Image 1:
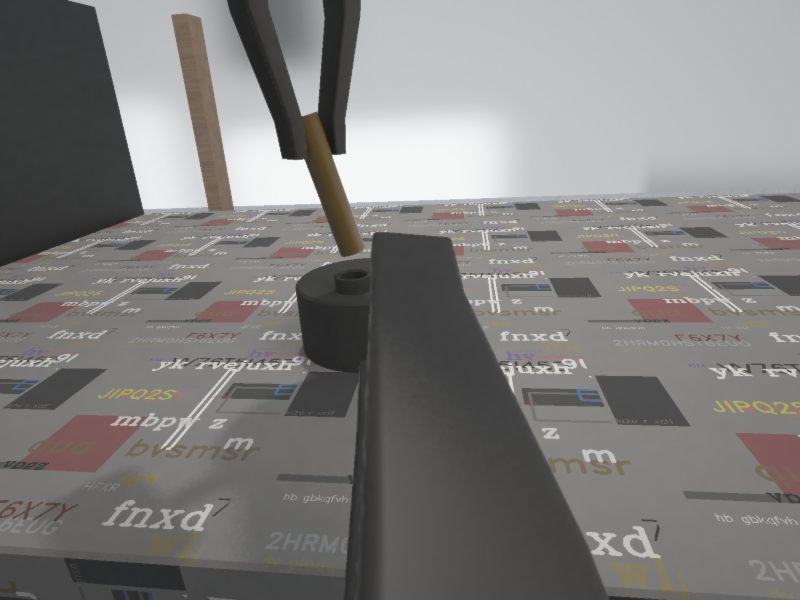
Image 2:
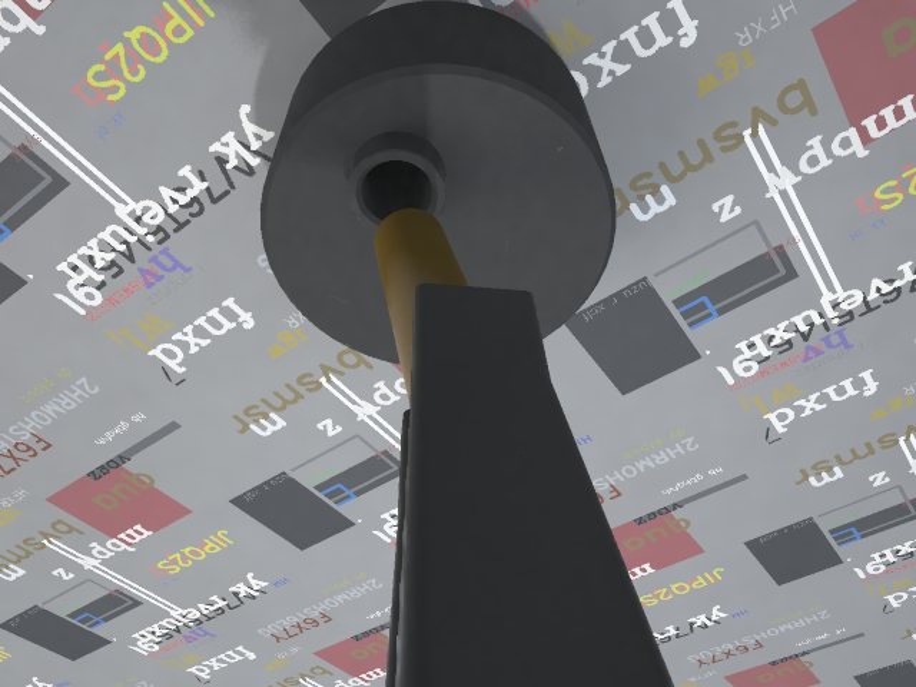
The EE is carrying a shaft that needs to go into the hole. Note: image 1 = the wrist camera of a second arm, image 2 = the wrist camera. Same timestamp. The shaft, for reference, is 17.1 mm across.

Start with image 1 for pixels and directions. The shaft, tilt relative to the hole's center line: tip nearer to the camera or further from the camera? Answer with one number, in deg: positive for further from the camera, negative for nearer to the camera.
1
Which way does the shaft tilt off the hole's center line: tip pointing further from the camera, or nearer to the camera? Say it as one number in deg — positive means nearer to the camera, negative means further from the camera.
-1
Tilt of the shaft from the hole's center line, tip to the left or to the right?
Right
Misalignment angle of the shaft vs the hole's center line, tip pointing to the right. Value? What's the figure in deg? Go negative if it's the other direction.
14
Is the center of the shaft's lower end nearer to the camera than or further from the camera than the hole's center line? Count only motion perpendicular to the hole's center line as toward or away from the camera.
Further
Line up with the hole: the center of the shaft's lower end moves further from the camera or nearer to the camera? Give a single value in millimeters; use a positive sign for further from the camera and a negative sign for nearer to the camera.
-5.6
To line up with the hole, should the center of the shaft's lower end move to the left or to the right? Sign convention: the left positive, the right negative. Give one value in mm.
1.4
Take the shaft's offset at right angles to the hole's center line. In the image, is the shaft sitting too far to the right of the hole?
Yes
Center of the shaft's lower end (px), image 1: [352, 251]
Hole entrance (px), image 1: [352, 274]
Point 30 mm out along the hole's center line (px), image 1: [348, 229]
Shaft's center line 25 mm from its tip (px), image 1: [339, 215]
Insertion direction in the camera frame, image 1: [0.05, 0.93, 0.36]
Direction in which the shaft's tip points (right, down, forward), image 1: [0.30, 0.87, 0.39]
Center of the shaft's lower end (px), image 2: [409, 242]
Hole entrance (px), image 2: [397, 195]
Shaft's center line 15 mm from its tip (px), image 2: [418, 266]
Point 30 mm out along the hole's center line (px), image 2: [392, 264]
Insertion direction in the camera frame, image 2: [-0.03, -0.65, 0.76]
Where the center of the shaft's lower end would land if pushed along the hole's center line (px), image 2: [411, 211]
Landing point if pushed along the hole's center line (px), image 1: [354, 271]
